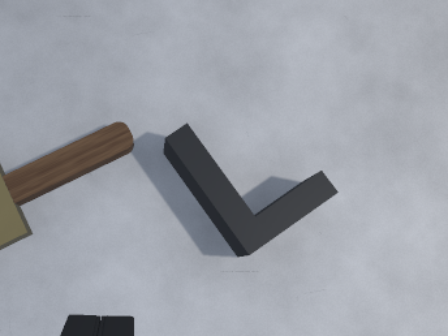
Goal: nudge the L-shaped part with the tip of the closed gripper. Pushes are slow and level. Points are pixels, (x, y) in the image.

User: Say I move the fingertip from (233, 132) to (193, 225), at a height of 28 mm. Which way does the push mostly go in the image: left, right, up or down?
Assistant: down

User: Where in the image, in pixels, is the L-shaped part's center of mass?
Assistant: (240, 198)

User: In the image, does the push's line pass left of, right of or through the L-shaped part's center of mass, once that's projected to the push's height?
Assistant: Left of it

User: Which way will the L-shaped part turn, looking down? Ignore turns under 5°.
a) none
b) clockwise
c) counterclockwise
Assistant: c
